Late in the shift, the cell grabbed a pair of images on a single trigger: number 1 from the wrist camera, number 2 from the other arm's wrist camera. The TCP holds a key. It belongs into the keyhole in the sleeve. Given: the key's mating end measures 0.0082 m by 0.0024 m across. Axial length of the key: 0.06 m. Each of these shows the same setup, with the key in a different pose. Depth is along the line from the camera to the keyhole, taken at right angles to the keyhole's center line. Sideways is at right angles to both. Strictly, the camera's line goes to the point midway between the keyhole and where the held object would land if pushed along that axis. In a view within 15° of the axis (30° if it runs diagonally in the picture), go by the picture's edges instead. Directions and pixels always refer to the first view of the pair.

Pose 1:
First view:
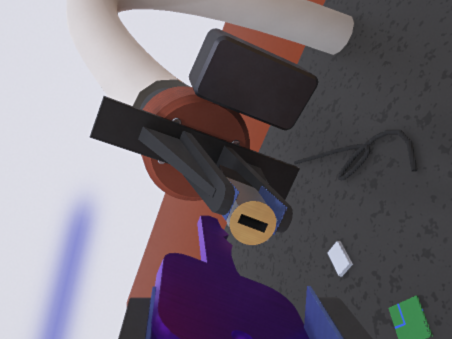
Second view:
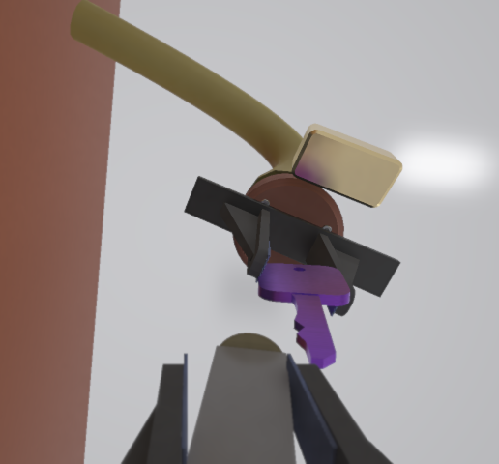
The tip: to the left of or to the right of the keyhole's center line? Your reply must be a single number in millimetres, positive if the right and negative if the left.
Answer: -11.1
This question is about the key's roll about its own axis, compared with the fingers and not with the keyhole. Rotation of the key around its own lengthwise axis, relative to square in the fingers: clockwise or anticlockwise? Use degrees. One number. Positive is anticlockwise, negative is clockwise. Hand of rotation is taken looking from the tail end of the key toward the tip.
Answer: -22
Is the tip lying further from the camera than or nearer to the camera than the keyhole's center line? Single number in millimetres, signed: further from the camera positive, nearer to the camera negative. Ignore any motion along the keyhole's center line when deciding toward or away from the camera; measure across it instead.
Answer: -7.6

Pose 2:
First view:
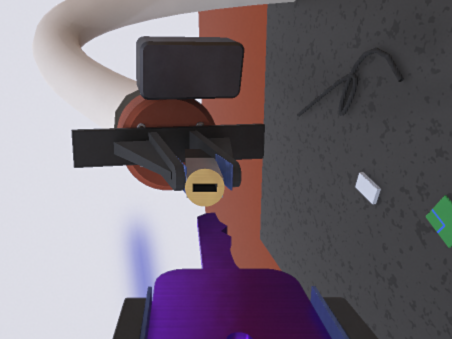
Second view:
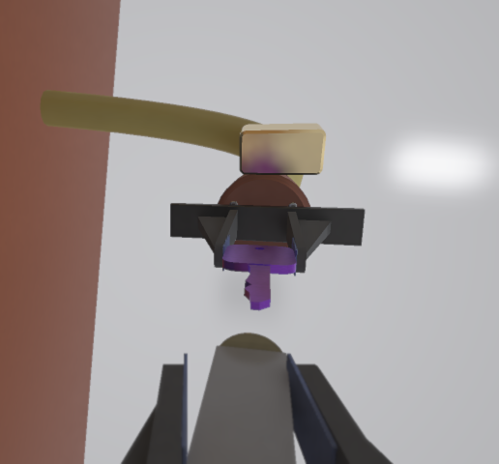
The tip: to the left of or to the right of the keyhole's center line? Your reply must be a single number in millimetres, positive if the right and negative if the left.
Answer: 0.0
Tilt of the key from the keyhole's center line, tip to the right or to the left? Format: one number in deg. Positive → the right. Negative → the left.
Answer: 0
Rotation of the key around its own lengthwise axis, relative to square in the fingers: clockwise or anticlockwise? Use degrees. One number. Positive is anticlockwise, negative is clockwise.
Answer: 0
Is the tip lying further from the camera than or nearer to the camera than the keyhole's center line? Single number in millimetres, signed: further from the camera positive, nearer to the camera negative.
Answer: 0.0

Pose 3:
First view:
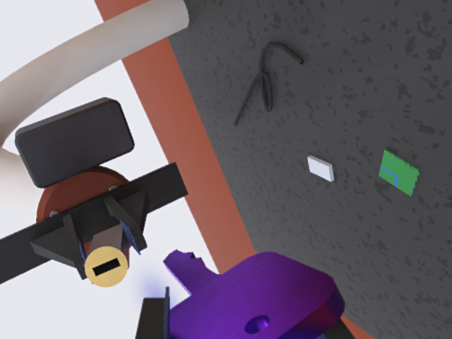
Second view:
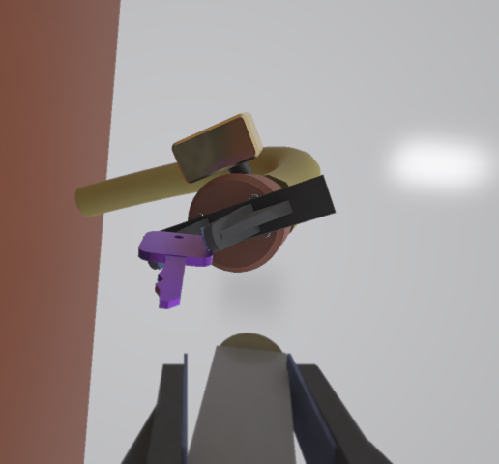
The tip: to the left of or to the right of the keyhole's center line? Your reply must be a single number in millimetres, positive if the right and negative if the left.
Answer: +21.0
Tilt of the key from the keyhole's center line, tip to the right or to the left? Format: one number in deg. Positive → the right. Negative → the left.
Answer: -7
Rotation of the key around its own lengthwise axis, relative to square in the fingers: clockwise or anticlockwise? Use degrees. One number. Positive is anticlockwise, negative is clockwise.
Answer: +29
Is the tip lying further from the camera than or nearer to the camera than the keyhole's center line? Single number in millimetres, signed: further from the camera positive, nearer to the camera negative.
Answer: -9.9

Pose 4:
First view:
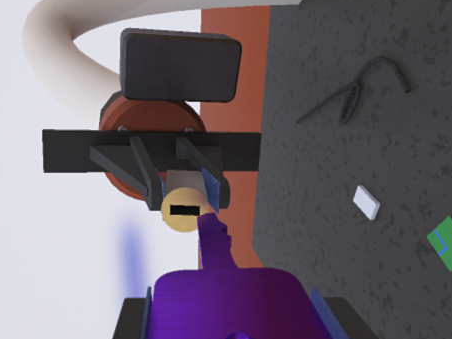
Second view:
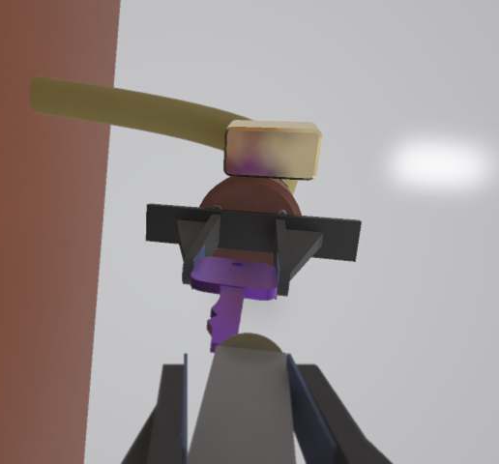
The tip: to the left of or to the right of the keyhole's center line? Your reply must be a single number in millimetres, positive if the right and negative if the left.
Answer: +7.3
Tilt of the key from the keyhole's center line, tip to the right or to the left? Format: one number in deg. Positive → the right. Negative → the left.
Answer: 0
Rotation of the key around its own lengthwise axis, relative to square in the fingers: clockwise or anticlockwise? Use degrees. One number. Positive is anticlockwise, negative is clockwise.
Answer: +2
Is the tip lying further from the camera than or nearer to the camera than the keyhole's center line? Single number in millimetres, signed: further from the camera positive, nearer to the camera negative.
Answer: +1.0

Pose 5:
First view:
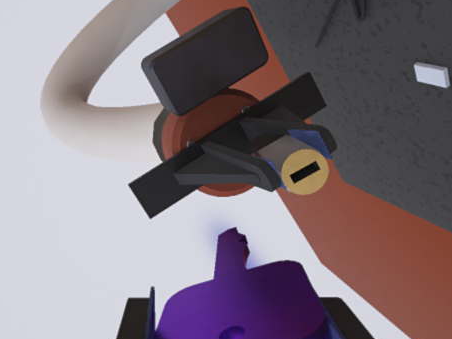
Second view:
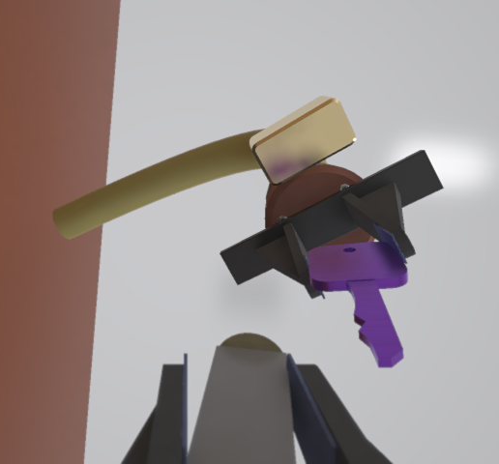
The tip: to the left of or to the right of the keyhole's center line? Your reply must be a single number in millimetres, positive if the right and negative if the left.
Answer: -22.3
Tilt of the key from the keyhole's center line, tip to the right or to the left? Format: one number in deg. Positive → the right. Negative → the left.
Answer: +7
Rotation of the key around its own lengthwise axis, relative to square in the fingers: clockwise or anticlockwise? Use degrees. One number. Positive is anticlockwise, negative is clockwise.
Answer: +20
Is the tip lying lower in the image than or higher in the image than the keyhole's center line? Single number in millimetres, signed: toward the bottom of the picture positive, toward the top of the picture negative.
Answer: +15.2
